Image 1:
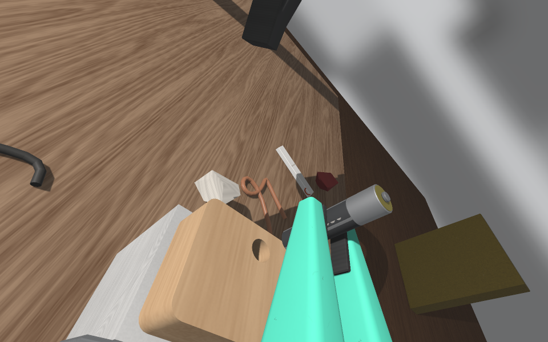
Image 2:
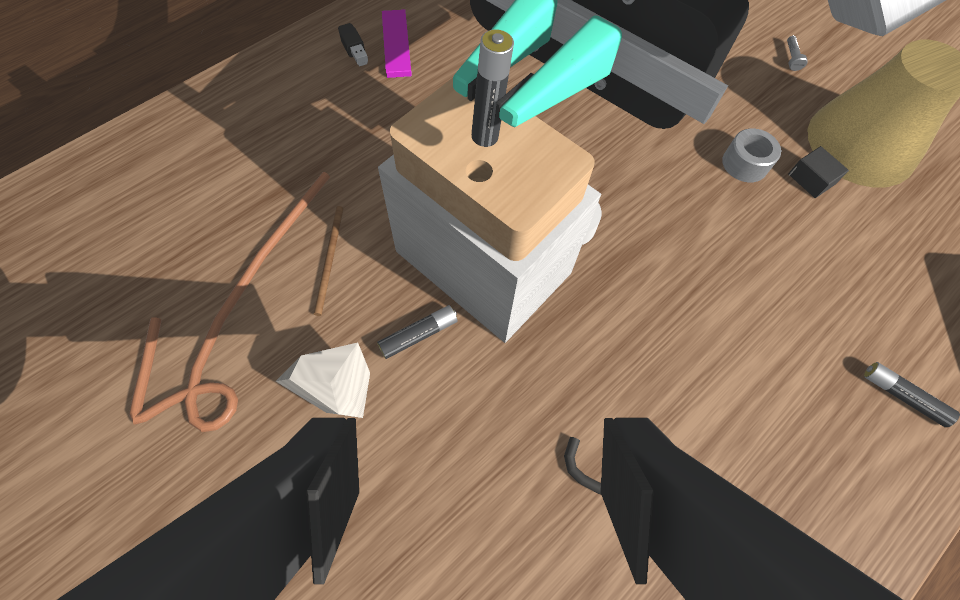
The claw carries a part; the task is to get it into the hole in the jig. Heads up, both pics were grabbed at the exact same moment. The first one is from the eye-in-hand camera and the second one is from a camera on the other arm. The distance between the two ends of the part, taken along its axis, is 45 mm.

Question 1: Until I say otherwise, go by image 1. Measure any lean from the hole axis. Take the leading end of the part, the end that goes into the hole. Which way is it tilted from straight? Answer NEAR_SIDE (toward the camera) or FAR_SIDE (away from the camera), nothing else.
FAR_SIDE

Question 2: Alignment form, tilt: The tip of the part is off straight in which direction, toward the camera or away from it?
The tip is off straight by 3° away from the camera.

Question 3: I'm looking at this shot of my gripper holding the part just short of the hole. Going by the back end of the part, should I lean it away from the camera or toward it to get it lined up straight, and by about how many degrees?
Away from the camera, 3°

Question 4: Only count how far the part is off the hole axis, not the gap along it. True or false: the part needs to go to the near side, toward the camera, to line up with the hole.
False

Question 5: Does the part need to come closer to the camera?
No.

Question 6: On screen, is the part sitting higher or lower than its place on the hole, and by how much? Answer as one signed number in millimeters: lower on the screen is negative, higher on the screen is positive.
-2.0 mm

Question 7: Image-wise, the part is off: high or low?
Low
